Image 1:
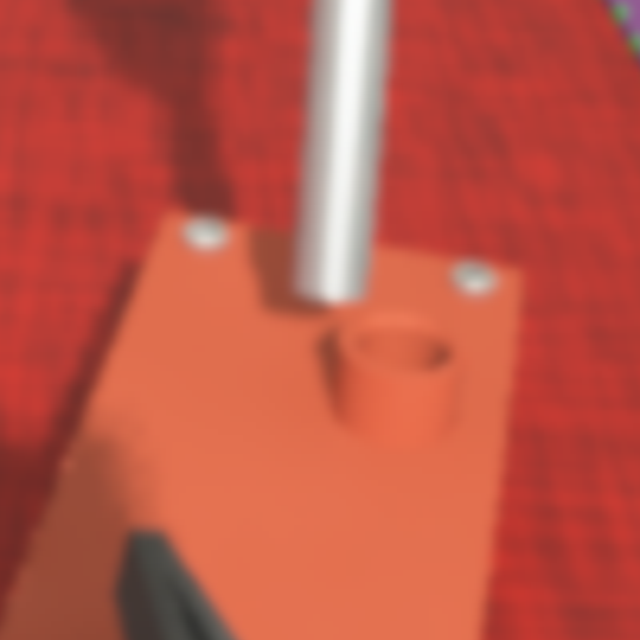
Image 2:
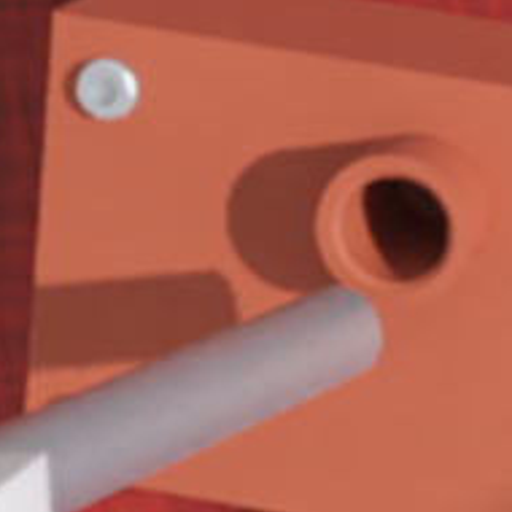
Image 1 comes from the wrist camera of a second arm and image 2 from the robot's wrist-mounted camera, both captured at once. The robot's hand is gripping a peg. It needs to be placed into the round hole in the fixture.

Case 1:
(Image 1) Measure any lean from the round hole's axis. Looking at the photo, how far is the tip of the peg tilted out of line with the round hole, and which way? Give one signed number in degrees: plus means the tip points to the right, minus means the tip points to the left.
2°
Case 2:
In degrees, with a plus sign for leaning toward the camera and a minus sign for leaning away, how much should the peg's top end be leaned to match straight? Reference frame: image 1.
+21°
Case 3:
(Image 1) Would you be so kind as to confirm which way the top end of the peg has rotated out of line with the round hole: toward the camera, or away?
Away
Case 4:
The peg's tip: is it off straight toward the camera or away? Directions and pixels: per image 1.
Toward, by 21°.
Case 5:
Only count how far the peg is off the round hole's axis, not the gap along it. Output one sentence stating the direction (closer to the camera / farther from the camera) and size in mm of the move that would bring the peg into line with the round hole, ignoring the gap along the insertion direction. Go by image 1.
Move it 3.0 mm closer to the camera.
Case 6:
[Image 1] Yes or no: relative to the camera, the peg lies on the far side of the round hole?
Yes
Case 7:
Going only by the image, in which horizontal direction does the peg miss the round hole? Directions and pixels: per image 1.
Leftward
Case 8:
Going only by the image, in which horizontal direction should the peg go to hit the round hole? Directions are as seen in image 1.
Rightward
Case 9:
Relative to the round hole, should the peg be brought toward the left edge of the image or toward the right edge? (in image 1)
It should be brought toward the right edge.
